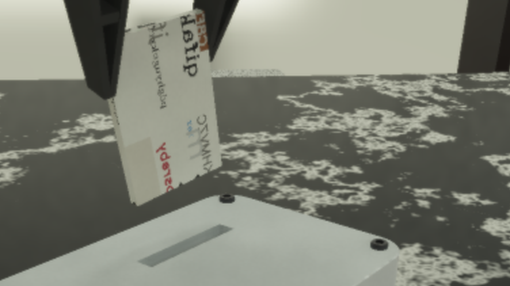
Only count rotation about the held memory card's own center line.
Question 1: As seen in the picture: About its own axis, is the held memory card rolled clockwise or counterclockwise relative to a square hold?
Clockwise
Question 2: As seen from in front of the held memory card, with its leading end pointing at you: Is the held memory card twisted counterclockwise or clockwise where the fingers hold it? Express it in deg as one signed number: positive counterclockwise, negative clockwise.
+7
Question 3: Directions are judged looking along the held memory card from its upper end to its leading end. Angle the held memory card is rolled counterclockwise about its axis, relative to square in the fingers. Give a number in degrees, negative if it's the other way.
-7
